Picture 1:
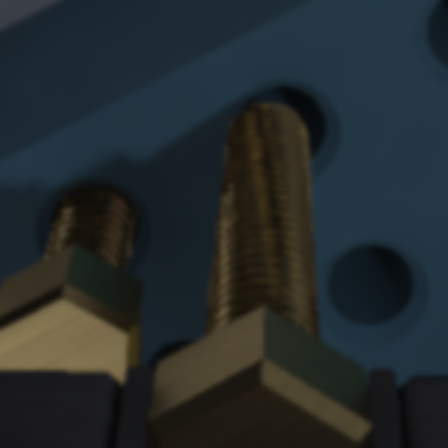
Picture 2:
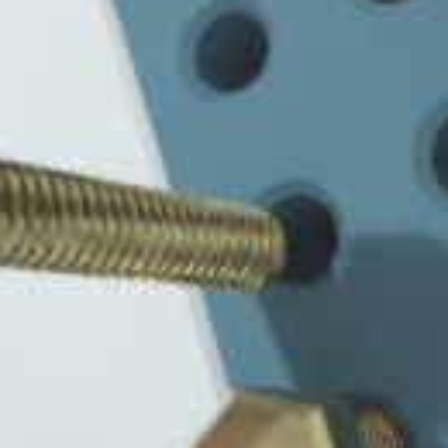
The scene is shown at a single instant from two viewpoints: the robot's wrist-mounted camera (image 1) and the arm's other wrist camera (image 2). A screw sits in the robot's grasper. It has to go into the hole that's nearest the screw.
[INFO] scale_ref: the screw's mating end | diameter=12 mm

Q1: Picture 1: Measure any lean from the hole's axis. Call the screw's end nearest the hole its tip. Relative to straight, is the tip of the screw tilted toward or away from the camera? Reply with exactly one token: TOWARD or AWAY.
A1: AWAY

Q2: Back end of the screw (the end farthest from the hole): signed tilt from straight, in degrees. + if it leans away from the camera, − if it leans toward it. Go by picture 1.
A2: -7°

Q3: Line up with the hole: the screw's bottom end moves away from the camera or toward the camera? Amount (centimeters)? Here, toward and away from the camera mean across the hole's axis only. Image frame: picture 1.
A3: away, 0.3 cm

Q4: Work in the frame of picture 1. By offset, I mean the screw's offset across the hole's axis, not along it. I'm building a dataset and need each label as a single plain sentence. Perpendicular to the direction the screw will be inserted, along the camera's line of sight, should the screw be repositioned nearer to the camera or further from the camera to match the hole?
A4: It should be repositioned further from the camera.

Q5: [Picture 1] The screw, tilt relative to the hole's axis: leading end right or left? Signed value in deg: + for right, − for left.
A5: 1
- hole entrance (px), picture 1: [282, 134]
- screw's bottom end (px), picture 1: [267, 141]
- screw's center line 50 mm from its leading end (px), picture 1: [262, 326]
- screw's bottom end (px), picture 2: [251, 249]
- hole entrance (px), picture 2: [290, 239]
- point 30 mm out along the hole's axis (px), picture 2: [176, 215]
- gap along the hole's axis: 0.7 cm
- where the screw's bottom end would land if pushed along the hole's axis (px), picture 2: [273, 253]
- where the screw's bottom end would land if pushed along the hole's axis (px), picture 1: [267, 118]

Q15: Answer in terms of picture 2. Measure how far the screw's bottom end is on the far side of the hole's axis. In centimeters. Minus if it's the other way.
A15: 0.2

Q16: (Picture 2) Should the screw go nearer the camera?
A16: Yes
